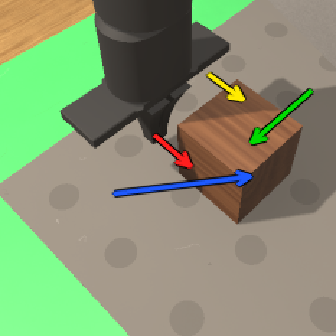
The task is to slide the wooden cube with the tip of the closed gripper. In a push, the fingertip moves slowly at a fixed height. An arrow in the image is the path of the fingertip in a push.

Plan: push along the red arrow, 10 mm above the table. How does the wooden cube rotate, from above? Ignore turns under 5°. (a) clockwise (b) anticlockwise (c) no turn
b
